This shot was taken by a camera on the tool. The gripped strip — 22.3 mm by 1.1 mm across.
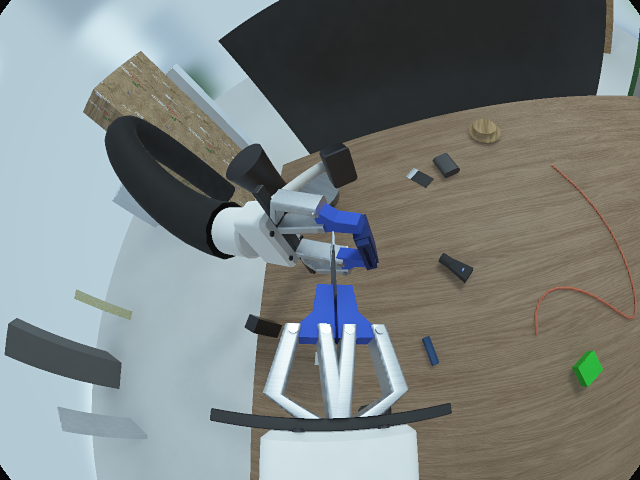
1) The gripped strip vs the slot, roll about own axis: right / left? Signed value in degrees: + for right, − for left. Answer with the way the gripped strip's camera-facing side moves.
23
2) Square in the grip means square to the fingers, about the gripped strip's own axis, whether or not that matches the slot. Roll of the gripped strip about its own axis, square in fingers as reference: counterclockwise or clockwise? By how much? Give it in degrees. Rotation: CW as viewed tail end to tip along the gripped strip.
Counterclockwise, 3°
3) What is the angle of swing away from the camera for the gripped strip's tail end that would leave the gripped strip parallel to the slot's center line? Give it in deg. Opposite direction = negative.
0
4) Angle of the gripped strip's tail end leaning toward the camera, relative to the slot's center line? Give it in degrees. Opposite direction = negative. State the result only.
0
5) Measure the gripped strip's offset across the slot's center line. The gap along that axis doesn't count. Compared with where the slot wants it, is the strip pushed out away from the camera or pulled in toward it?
Pulled in
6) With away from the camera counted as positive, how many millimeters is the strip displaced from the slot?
-19 mm
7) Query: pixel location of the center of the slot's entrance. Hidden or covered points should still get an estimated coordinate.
(368, 258)
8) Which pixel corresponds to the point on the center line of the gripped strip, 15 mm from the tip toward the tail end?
(332, 263)
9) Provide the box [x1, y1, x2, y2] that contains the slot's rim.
[362, 247, 373, 267]
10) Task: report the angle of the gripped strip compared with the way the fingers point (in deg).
0°
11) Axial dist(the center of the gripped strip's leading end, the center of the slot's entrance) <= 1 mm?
Yes
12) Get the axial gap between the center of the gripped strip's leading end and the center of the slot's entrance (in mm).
0 mm
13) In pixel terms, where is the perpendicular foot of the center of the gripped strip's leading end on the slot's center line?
(368, 258)
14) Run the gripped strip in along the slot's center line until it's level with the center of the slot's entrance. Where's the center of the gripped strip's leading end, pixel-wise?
(331, 243)
